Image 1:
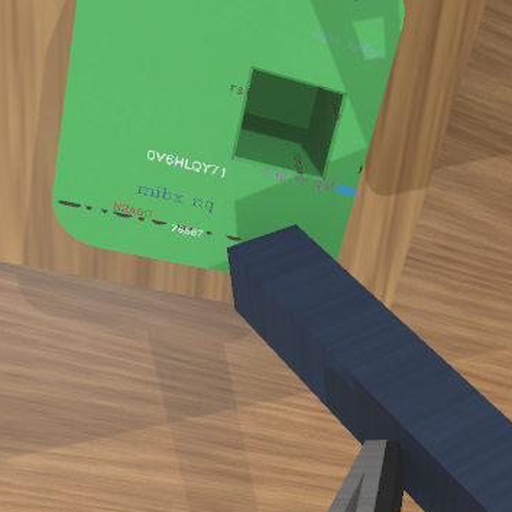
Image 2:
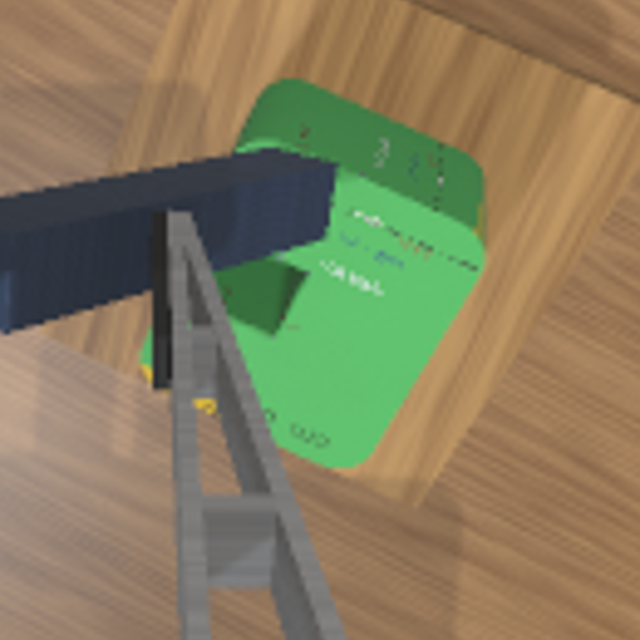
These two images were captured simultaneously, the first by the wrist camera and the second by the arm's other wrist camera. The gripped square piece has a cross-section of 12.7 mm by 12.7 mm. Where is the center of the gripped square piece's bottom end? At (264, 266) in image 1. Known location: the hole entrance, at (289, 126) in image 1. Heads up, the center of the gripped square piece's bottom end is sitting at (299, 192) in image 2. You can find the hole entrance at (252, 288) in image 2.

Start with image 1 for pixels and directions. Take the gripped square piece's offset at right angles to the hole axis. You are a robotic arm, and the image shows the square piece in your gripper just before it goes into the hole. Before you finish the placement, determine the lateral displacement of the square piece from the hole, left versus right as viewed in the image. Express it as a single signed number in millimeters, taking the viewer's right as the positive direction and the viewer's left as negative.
-7.7 mm
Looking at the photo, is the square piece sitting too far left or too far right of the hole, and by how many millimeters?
Too far left, 7.7 mm
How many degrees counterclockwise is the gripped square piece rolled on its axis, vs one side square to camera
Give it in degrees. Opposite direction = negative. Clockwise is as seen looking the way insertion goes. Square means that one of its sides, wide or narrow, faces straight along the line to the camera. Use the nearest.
-31
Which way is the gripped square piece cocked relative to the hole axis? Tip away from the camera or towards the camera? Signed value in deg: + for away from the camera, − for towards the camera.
-13
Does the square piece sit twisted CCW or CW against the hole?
It sits twisted 20° CCW.
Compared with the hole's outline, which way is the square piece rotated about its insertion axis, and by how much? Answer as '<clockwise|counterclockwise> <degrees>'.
counterclockwise 20
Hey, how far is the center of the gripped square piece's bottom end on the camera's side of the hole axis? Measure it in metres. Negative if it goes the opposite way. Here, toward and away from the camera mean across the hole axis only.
-0.0216
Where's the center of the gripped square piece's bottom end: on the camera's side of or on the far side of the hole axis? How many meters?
Far side, 0.0216 m
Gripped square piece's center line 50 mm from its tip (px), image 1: (443, 443)
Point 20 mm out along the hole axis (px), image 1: (299, 168)
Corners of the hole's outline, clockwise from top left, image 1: (253, 69), (344, 95), (322, 178), (234, 157)
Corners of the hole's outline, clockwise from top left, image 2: (231, 238), (307, 273), (273, 337), (200, 303)
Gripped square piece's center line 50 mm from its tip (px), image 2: (108, 237)
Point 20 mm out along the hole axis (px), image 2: (234, 345)
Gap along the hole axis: 0.0050 m
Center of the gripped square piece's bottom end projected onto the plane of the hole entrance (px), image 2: (303, 180)
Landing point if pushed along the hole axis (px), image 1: (262, 254)
